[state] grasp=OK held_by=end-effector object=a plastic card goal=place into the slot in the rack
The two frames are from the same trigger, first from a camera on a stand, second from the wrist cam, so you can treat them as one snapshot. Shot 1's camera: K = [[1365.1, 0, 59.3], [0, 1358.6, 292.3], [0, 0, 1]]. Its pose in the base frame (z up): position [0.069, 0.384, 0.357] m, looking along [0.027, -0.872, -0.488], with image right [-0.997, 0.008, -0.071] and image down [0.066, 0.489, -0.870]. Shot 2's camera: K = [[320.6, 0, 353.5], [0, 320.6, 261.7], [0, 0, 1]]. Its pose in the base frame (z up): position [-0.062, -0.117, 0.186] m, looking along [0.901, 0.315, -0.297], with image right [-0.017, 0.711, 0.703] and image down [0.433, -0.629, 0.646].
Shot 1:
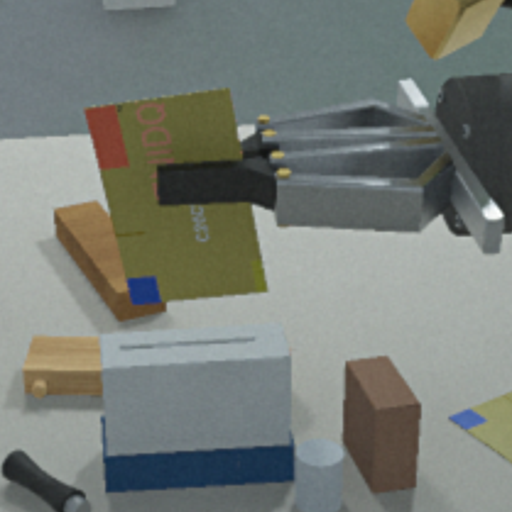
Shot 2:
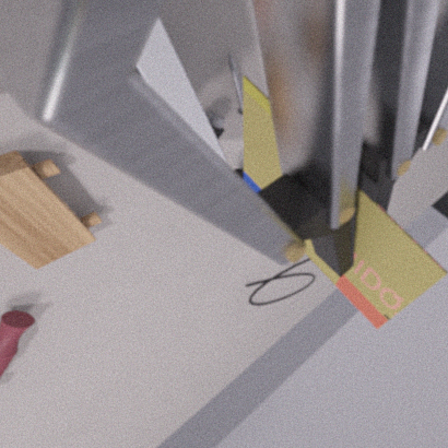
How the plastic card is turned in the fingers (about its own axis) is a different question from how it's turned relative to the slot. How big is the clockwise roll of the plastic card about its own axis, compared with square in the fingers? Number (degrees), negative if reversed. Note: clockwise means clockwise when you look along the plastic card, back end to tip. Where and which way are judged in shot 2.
12.8
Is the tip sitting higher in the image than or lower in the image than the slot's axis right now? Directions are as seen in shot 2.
Higher
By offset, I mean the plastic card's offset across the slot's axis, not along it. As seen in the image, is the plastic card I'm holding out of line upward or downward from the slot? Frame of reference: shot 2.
upward
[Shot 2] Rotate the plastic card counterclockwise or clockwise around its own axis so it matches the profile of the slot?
Counterclockwise
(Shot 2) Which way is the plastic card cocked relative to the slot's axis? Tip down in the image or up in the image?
Up
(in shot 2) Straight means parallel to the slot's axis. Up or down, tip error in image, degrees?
Up 2.8°
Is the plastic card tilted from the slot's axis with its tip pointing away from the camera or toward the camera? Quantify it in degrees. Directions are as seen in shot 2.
Toward, 9.0°
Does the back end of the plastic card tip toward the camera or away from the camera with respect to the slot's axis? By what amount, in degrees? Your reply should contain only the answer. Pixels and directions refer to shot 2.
Away, 9.0°
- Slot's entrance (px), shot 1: (187, 343)
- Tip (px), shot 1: (199, 298)
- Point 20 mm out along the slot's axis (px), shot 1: (185, 301)
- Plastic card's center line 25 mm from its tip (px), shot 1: (187, 243)
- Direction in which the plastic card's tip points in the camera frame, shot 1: [0.23, 0.85, 0.48]
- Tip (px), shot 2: (244, 142)
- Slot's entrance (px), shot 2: (172, 130)
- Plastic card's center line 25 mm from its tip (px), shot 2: (287, 186)
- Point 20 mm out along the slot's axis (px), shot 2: (200, 157)
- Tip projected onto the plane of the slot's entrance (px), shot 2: (200, 103)
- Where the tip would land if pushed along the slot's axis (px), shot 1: (201, 362)
